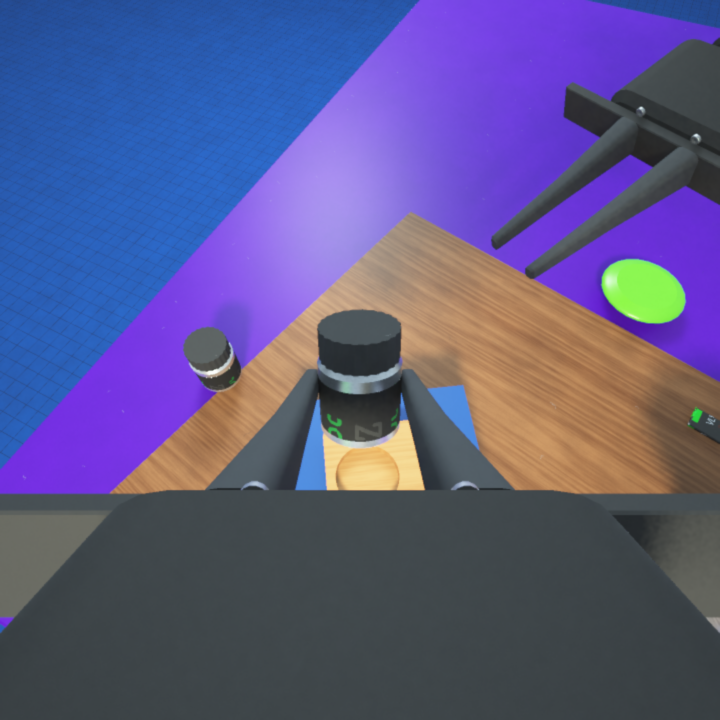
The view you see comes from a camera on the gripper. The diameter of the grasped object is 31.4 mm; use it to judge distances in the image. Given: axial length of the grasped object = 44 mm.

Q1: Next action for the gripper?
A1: Tilt the grasped object's back end 31 degrees down in the image, pivoting on its lower end. Move the grasped object 4.1 mm right. Then slide it straight in.

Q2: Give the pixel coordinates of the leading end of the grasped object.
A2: [360, 426]

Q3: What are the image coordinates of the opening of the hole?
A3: [367, 475]

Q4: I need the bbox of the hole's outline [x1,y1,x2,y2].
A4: [335, 445, 399, 508]

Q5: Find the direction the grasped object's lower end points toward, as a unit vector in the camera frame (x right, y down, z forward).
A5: [0.01, 0.87, 0.49]

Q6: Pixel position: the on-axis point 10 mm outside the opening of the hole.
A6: [367, 470]

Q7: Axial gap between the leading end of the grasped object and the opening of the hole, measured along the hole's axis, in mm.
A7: 80.1 mm

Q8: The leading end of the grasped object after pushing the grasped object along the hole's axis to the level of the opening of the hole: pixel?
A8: [360, 478]

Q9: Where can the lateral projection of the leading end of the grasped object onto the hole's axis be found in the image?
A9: [370, 422]

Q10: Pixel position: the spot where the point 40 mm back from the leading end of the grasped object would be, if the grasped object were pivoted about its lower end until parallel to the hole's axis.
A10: [360, 381]

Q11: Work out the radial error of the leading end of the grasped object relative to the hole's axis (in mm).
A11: 4.3 mm
